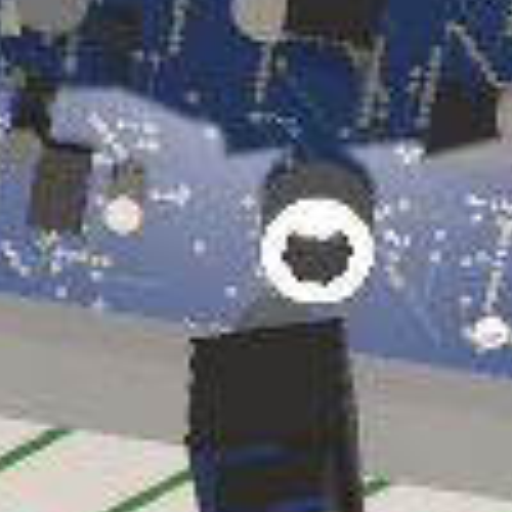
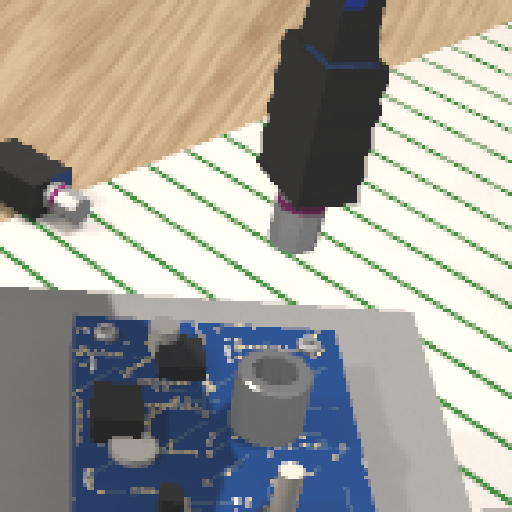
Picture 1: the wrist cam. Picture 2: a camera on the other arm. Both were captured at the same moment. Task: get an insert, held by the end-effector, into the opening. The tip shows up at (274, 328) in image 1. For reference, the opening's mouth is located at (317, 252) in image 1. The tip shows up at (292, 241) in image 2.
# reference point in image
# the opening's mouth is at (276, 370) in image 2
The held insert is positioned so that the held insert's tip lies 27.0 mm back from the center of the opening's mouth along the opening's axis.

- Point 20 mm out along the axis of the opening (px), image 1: (316, 330)
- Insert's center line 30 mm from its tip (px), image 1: (276, 491)
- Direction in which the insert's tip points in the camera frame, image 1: [-0.01, -0.46, 0.89]
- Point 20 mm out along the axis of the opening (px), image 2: (297, 265)
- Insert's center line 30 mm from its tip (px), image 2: (337, 47)
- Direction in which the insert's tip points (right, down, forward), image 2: [-0.09, 0.80, 0.60]
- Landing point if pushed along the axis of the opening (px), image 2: (263, 387)
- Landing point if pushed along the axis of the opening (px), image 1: (279, 222)
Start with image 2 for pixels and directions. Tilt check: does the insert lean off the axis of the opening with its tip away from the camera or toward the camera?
Toward
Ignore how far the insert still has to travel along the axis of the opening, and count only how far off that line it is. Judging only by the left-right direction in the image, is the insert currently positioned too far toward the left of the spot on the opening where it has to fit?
Yes
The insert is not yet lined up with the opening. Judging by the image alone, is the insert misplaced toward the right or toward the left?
Toward the left
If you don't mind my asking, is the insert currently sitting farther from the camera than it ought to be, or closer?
closer
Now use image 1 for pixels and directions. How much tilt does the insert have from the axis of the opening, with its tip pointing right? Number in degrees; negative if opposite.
-1
